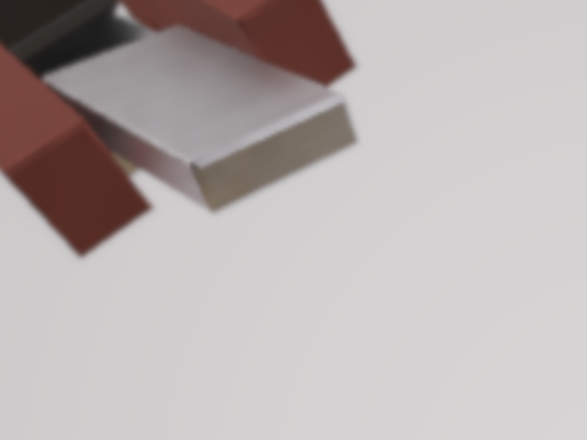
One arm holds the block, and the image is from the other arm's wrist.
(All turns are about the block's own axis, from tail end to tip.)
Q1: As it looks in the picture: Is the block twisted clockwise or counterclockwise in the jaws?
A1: Clockwise
